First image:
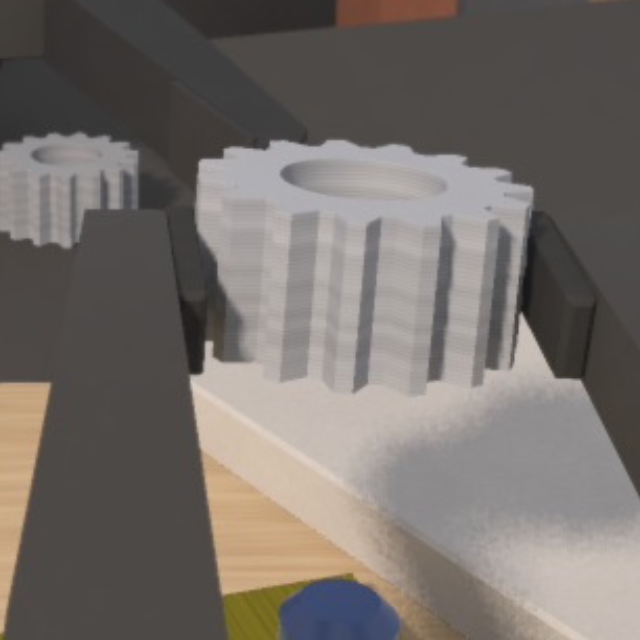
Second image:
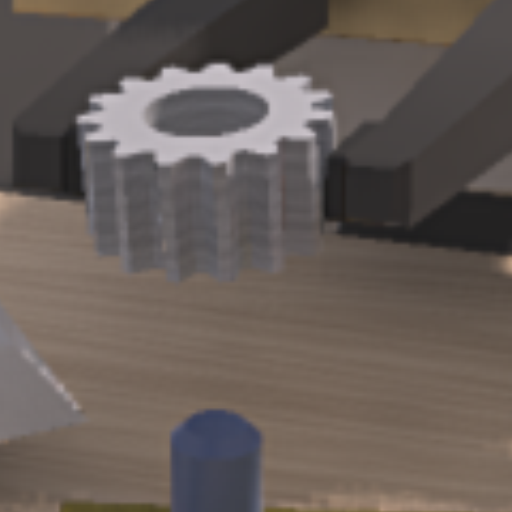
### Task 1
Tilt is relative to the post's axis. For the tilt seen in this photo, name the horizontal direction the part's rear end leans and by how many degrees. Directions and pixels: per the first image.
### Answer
Right, 2°

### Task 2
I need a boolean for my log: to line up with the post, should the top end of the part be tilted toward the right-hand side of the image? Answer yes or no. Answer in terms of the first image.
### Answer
no

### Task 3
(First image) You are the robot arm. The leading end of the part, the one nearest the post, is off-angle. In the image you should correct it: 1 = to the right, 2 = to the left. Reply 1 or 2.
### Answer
1

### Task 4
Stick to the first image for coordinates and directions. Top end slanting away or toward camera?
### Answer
away

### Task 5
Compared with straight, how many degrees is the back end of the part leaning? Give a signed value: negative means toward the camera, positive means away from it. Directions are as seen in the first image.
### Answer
+5°

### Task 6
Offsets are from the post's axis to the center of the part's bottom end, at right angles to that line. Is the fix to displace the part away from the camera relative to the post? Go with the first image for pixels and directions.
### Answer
No

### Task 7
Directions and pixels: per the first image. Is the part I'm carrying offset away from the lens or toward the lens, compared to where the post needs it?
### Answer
It's offset away from the lens.

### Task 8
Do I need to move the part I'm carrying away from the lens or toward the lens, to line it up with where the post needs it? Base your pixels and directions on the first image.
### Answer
I need to move it toward the lens.
